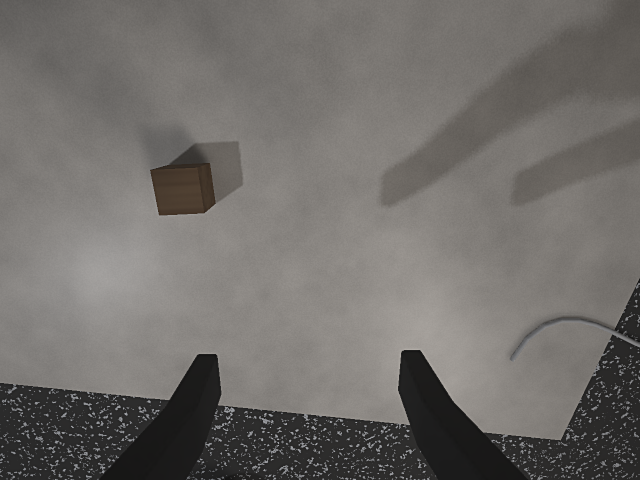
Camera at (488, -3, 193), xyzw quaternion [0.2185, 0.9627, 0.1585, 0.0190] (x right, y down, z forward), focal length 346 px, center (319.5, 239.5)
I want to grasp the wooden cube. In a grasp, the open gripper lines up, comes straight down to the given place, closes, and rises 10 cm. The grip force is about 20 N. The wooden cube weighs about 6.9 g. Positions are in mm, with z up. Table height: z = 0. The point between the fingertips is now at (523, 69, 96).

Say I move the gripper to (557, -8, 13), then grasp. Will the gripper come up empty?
No

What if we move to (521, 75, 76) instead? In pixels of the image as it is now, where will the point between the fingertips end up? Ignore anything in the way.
(321, 350)

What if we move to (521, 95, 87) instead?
(343, 405)

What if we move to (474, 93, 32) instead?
(413, 288)

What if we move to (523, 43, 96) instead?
(275, 314)
